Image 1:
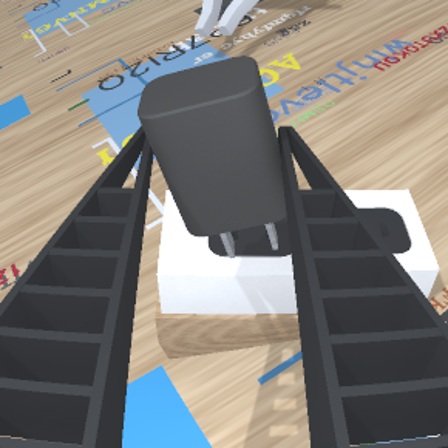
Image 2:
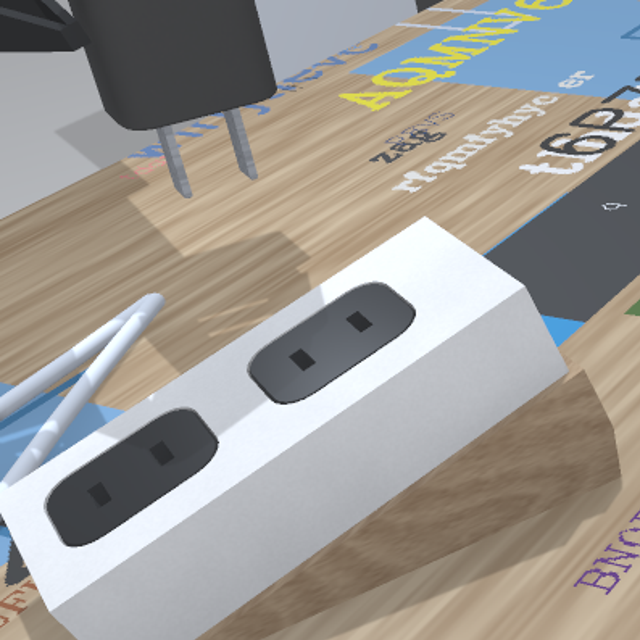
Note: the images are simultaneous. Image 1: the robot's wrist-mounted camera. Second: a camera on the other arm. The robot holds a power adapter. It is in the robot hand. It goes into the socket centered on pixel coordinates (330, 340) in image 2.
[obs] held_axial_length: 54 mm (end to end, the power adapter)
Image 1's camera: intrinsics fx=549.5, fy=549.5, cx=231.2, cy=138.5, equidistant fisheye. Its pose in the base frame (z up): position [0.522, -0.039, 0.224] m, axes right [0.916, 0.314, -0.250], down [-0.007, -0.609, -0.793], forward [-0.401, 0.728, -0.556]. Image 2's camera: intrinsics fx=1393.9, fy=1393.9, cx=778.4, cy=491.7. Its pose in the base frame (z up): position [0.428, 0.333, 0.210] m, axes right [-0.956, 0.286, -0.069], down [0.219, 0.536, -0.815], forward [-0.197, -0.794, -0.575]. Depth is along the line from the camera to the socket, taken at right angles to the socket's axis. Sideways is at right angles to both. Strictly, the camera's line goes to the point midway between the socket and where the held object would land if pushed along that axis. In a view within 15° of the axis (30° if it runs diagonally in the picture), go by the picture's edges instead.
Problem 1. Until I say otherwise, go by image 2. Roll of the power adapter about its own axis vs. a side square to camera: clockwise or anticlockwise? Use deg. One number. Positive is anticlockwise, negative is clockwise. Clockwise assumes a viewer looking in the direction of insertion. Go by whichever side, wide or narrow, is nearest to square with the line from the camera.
13

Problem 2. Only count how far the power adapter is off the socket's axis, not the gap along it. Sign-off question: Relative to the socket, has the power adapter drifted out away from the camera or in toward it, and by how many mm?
Out away from the camera, 31 mm

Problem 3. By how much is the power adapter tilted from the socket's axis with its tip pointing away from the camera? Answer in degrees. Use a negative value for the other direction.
-1

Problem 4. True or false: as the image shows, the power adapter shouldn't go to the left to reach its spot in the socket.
True

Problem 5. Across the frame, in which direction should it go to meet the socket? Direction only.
right
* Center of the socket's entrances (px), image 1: [251, 231]
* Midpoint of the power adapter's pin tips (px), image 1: [253, 247]
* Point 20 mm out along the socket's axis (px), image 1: [254, 188]
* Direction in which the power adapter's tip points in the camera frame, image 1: [0.26, 0.80, 0.54]
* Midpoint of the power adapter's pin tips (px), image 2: [217, 184]
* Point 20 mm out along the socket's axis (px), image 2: [275, 256]
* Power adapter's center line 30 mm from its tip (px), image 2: [170, 27]
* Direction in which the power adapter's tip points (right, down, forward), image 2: [0.05, 0.81, 0.58]
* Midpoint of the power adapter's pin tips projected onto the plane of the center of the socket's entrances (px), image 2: [282, 281]
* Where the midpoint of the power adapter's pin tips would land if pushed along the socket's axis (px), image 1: [250, 298]
